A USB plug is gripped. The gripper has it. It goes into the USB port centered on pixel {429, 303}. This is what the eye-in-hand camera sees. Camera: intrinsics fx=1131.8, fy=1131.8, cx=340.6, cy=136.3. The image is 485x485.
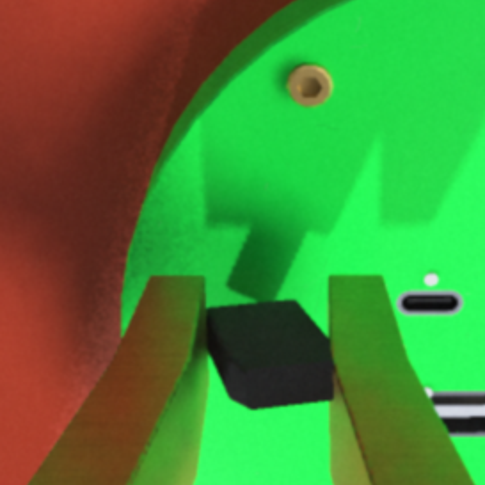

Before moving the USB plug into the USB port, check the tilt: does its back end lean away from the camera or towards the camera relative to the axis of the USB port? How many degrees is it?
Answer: towards, 17°
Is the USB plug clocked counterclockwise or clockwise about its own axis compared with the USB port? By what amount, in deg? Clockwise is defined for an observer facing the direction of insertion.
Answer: 0°
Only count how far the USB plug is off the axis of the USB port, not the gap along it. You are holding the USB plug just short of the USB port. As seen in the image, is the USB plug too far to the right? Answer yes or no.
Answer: No
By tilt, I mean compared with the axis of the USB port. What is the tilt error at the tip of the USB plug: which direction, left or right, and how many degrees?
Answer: Left, 13°
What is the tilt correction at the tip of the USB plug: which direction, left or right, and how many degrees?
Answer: Right, 13°
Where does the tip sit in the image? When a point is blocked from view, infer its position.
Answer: (243, 311)
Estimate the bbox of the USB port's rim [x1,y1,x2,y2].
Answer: [401, 294, 458, 311]
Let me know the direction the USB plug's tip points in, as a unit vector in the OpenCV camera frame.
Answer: [-0.24, -0.10, 0.97]
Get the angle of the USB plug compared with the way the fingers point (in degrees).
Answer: 21°
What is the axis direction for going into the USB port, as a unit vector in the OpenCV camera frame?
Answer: [-0.02, -0.39, 0.92]
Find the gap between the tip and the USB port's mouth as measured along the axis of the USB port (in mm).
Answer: 1.1 mm
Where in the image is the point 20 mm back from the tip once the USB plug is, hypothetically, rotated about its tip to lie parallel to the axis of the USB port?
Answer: (235, 391)
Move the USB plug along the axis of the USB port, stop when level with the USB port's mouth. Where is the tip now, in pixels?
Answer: (244, 307)
